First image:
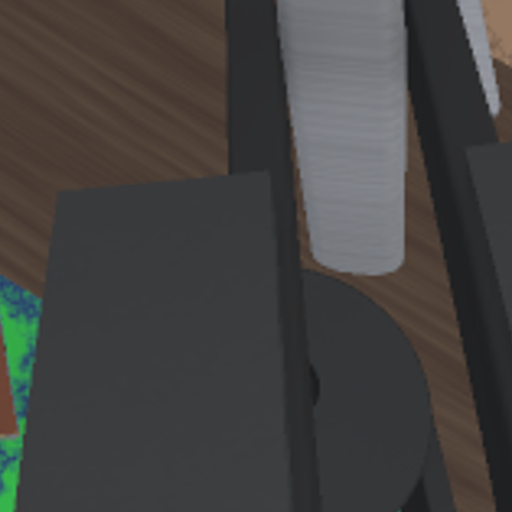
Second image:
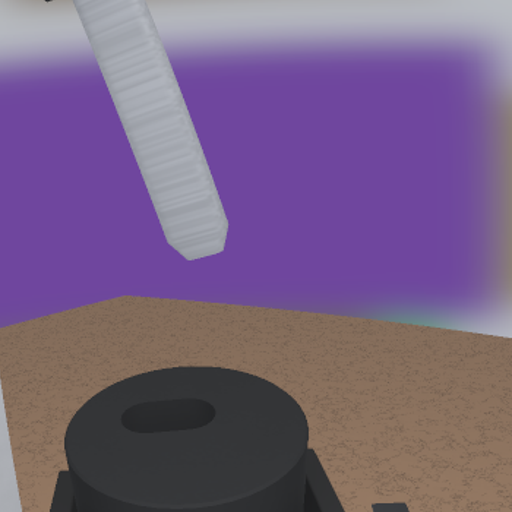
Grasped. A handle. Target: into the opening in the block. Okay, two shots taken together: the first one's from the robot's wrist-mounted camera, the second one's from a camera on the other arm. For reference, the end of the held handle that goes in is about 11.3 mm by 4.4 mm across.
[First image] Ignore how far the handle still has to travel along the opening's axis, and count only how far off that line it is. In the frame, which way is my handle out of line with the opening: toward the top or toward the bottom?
top

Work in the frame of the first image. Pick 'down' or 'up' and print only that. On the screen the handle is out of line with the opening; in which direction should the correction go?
down

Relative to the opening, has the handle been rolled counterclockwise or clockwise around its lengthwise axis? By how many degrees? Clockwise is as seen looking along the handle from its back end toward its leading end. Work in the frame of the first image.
Clockwise, 17.9°

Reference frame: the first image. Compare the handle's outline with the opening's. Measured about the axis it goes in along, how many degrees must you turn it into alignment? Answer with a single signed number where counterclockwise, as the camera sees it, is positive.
+17.9 degrees

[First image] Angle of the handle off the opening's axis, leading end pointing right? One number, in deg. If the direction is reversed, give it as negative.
16.1

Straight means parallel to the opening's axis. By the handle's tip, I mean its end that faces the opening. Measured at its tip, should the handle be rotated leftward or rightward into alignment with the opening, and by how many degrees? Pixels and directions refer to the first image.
Leftward, 16.1°

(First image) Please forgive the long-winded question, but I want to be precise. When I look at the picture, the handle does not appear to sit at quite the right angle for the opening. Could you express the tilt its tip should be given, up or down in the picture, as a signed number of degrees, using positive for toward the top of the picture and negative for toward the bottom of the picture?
+3.5°

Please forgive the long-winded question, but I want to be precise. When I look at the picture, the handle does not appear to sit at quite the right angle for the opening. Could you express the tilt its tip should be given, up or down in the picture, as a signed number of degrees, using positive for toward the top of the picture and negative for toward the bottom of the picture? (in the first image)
+3.5°

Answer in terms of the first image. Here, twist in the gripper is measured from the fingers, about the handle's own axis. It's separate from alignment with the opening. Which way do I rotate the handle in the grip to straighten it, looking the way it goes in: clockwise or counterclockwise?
counterclockwise
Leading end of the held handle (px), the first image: (358, 263)
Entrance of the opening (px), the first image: (259, 388)
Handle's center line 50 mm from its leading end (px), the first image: (345, 82)
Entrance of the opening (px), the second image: (168, 415)
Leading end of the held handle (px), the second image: (205, 254)
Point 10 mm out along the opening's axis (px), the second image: (163, 366)
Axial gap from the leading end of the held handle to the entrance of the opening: 26.1 mm
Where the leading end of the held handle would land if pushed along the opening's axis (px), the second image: (211, 382)
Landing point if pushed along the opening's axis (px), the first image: (311, 314)

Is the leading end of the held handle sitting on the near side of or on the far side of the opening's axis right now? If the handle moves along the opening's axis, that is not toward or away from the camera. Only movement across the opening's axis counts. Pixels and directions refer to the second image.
Far side

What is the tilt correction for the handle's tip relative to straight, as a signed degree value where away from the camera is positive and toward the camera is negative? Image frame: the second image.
+5.4°
